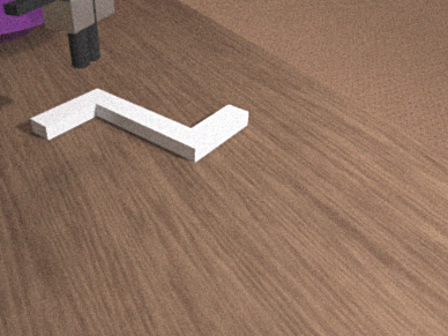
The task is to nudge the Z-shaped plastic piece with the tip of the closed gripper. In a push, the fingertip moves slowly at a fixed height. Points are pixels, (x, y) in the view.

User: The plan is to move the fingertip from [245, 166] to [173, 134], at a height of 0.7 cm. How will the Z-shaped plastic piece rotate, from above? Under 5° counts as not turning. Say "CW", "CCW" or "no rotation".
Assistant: no rotation
